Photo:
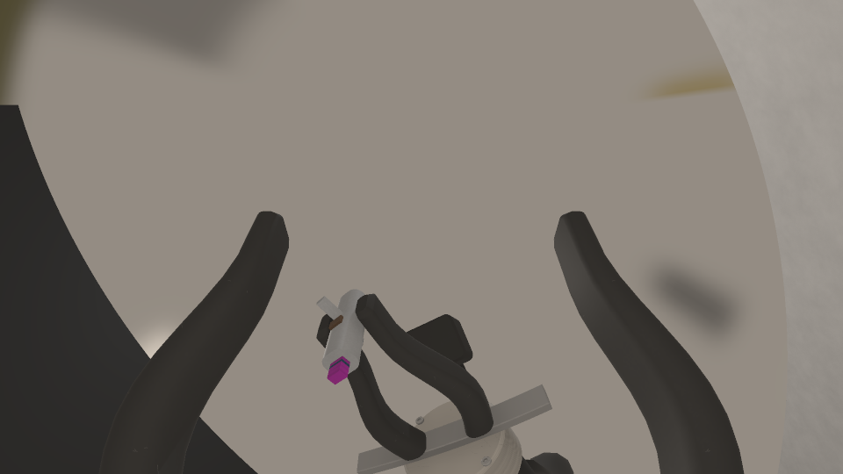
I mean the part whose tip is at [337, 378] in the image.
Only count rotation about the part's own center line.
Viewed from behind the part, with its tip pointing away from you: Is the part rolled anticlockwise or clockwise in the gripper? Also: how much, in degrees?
11 deg clockwise
